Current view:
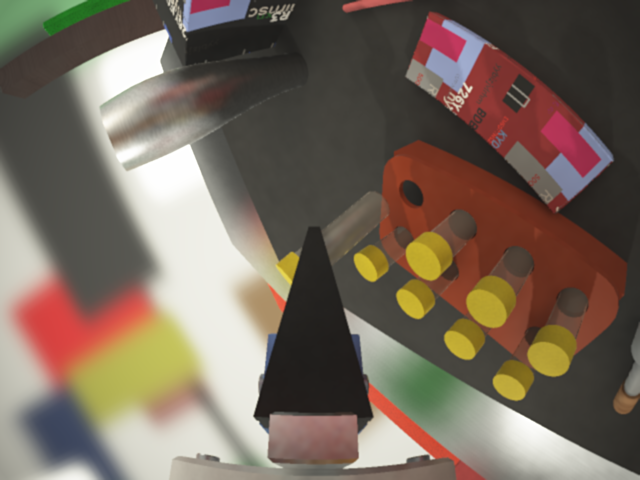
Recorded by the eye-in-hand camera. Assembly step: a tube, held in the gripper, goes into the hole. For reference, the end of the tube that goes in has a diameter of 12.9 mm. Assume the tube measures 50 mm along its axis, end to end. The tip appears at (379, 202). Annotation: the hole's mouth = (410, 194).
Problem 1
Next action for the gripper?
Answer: Swing the tube's rear end 8 degrees toward the top of the picture and 8 degrees toward the viewer, pivoting on its tip. Move the tube 4.4 mm toward the bottom of the picture and 3.6 mm toward the viewer. Then slide it straight in.
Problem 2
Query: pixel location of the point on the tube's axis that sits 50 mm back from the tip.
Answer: (289, 279)
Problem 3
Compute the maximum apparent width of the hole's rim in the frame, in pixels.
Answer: 31 px
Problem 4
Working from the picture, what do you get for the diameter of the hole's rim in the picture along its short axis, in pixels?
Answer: 21 px
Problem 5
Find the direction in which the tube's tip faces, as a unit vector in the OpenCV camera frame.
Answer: [0.75, -0.62, 0.24]
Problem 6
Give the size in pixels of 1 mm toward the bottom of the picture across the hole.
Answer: 2.2
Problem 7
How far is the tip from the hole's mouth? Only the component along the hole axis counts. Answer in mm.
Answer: 15.0 mm
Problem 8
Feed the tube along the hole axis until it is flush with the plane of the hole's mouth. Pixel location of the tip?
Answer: (401, 189)
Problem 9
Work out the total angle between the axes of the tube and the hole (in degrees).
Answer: 11 degrees
